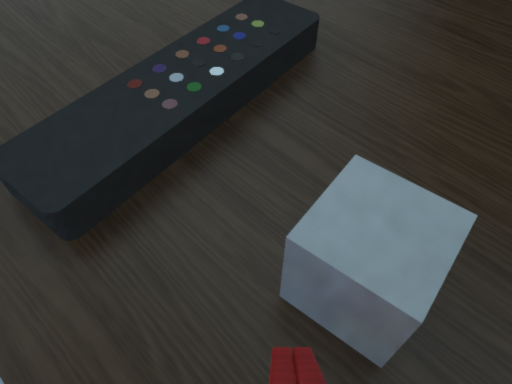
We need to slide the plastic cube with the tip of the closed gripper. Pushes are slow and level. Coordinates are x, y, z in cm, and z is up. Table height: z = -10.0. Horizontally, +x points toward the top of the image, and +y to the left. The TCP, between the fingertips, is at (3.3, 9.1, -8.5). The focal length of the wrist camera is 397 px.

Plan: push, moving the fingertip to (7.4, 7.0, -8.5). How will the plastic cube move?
It slides, and turns clockwise by about 30° (seen from above).

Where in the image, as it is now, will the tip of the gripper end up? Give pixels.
(346, 250)

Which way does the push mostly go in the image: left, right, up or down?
up

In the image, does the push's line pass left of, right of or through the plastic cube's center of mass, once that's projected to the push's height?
Left of it
